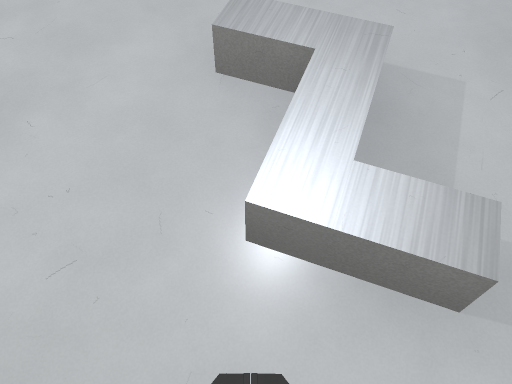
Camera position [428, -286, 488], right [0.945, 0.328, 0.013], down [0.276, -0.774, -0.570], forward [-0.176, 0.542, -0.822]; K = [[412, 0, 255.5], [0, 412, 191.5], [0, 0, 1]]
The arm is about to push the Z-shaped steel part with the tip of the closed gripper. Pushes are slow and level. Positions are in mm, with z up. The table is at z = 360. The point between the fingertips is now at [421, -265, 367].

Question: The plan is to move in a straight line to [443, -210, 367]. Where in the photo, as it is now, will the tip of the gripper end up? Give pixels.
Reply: [369, 233]

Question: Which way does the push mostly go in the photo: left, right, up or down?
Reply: up

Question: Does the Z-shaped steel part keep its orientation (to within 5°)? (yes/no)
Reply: no
